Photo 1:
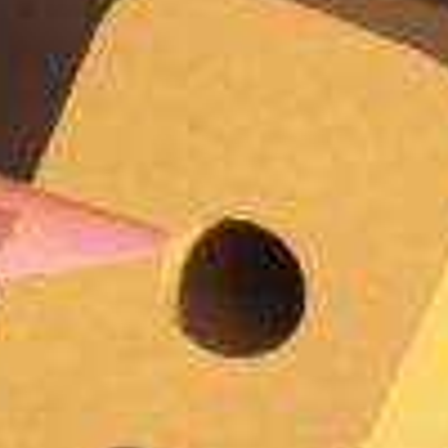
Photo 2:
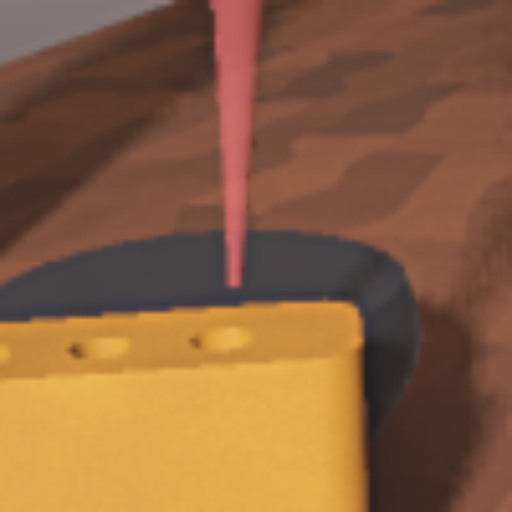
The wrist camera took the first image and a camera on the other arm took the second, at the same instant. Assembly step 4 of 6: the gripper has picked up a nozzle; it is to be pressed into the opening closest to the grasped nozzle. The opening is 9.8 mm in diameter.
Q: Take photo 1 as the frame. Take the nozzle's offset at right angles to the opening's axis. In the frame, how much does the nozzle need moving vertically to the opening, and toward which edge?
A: 4.4 mm, toward the bottom edge
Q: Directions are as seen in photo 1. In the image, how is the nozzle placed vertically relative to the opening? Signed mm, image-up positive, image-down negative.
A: +4.4 mm
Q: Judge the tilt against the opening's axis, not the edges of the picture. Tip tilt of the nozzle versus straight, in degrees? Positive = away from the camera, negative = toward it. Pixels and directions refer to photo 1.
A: +2°
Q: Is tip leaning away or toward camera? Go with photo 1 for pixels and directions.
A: away
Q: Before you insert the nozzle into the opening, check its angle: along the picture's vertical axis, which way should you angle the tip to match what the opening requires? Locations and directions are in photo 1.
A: Up
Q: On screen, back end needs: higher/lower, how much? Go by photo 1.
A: Lower, 4°
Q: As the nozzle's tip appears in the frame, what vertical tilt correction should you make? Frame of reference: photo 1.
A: Tip tilted up
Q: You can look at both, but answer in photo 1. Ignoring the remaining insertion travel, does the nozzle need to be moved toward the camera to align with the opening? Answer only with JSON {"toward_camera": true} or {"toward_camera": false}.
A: {"toward_camera": true}
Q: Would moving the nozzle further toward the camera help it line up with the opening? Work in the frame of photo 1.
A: Yes
